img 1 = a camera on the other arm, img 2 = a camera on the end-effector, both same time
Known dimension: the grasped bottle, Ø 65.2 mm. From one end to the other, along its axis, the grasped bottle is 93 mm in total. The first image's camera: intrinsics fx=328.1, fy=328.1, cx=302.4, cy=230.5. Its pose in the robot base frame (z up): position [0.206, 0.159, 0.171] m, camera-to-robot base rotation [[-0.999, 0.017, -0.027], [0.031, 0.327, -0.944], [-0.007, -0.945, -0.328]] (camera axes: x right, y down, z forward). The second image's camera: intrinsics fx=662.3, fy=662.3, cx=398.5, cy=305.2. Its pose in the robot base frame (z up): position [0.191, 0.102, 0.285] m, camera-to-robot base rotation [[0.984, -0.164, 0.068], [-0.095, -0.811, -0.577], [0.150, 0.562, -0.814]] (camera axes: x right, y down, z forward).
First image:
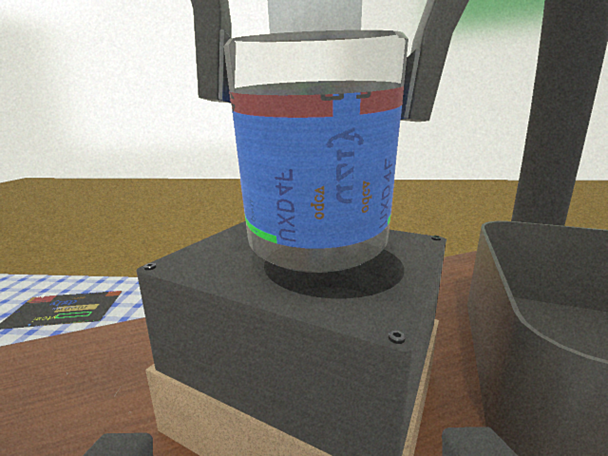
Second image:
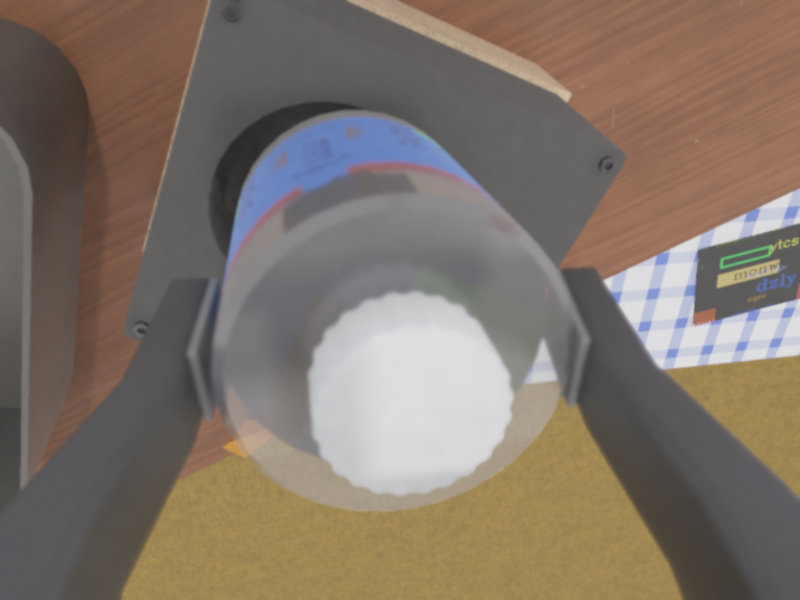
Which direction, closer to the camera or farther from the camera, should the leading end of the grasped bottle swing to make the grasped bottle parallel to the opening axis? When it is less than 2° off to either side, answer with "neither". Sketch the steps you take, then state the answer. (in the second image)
Leading end at (354, 226)
50 mm back along its center line: (378, 300)
If it were straight, that would be at (375, 330)
The difference has a component of 27.3 px closer to the camera
At about 3.67 px/mm, that's 27.3 / 3.67 = 7.4 mm
Its rear end leans asin(7.4 / 50) = 9° that way, so its leading end points farther from the camera
So: closer

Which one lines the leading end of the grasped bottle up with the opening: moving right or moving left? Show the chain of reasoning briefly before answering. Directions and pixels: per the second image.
Leading end at (354, 226), opening at (324, 213)
Gap along the axis ≈ 15.5 mm
Pushed straight in, it lands at (349, 202)
Its miss has a component of 26.3 px right
Scale that way ≈ 3.29 px/mm
Offset = 26.3 / 3.29 = 8.0 mm
So: left

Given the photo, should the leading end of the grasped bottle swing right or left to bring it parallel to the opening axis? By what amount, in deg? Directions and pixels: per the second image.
right, 2°

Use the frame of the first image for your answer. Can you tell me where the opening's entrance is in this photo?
(333, 262)

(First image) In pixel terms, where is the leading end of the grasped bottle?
(317, 235)

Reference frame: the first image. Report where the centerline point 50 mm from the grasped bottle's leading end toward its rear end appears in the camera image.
(316, 126)

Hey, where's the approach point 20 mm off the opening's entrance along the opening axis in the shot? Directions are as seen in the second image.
(328, 245)

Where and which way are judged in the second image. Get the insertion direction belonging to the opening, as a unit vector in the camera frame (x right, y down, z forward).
[-0.15, -0.56, 0.81]

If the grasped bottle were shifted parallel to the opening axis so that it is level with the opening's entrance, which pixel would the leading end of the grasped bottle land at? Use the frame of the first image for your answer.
(317, 265)
